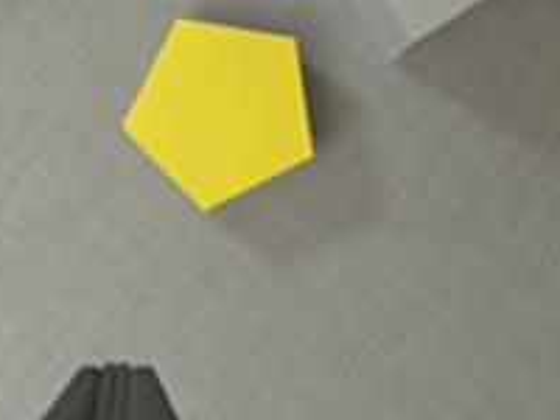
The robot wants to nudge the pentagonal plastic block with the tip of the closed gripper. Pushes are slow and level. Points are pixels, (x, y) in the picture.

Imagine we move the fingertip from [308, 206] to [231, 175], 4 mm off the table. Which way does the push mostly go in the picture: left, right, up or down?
left

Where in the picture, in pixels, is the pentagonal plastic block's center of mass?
[221, 113]

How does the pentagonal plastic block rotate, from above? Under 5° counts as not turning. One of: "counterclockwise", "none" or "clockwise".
clockwise
